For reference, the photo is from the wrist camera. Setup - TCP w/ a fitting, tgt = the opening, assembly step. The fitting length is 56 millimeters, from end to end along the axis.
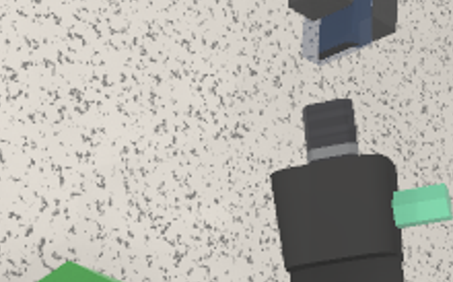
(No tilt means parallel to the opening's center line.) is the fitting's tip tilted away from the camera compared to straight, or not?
no
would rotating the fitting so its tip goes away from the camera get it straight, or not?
yes
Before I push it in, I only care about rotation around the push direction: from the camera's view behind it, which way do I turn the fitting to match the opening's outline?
Counterclockwise
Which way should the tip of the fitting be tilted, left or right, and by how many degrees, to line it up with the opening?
Right, 9 degrees
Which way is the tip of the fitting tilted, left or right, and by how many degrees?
Left, 9 degrees
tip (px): (325, 102)
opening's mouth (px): (335, 50)
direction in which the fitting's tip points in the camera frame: [-0.11, -0.93, 0.36]
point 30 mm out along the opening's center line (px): (328, 213)
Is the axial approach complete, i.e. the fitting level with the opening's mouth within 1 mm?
no
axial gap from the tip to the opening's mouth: 11.2 mm
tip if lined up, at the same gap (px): (333, 107)
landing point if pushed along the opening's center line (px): (328, 44)
